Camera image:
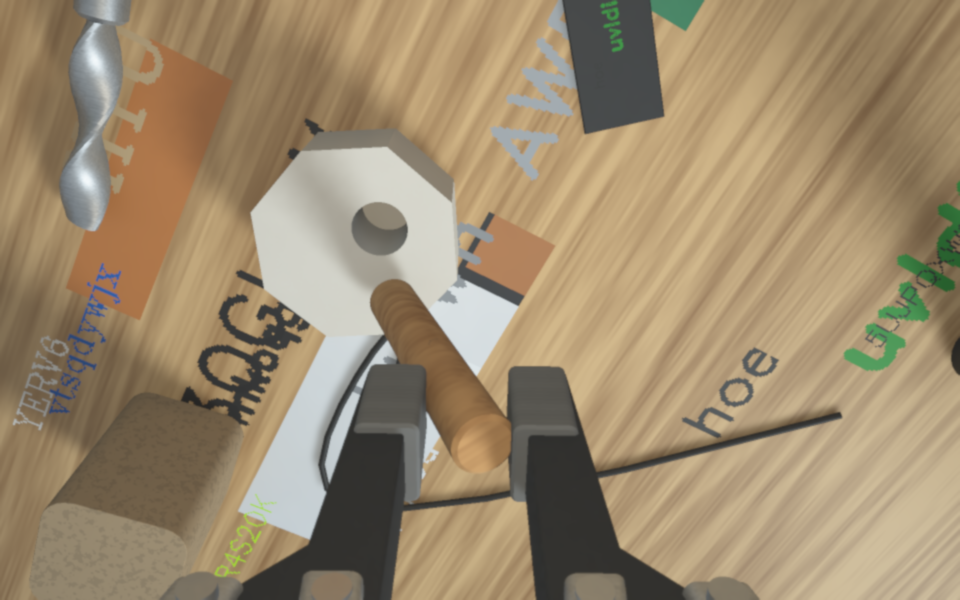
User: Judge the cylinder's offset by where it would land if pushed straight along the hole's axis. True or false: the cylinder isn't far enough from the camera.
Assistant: False

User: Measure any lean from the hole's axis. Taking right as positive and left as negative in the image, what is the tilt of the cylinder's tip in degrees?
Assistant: -17°

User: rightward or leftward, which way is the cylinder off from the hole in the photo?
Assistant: rightward

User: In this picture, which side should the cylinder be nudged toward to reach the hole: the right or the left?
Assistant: It should be nudged toward the left.

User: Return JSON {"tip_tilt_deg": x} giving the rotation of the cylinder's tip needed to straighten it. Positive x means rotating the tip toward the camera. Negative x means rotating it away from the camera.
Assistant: {"tip_tilt_deg": 7}
